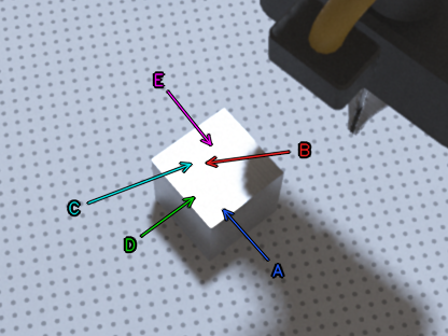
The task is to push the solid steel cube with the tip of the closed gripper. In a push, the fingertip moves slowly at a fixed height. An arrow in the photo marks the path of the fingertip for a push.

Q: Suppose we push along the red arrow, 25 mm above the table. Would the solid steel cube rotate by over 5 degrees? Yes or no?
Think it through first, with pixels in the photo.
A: The push goes from [288, 151] to [207, 163].
In the photo, it goes mostly left.
The center of mass is at [216, 186].
The push's line passes above the center of mass.
Pushing left, above the center of mass, turns it counterclockwise.
Answer: Yes
